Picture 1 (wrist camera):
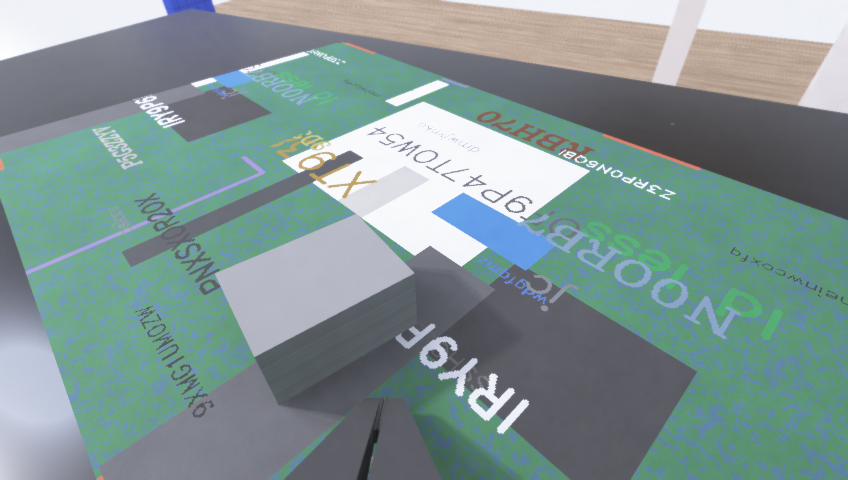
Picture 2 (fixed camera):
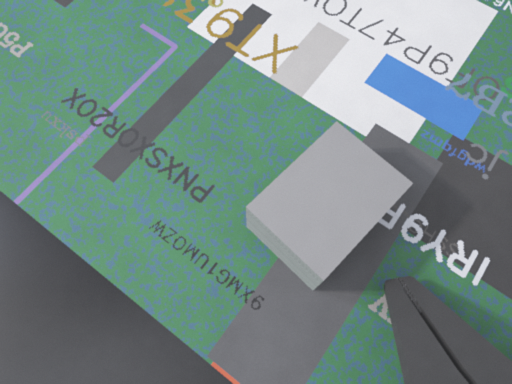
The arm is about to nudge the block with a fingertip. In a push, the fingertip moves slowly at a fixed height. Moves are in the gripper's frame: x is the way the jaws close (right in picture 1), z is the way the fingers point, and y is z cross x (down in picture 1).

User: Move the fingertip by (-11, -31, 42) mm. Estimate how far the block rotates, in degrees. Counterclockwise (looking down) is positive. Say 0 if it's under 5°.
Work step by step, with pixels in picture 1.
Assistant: The push goes from (384, 402) to (366, 288).
In picture 1, it goes mostly up.
The center of mass is at (321, 300). Projected to the push's height, it's at (325, 314).
The push's line passes right of the center of mass.
Pushing up, right of the center of mass, turns it counterclockwise.
Answer: 37

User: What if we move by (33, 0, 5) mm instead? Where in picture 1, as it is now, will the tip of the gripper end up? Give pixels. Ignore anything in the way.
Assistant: (479, 395)

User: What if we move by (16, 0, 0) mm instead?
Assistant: (430, 402)
